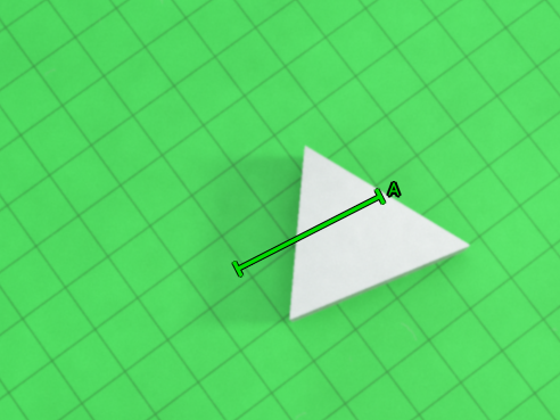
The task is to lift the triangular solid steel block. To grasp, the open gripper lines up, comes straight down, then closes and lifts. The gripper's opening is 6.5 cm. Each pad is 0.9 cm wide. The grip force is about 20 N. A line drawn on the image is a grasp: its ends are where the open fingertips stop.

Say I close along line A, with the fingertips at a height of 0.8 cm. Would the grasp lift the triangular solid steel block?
No.
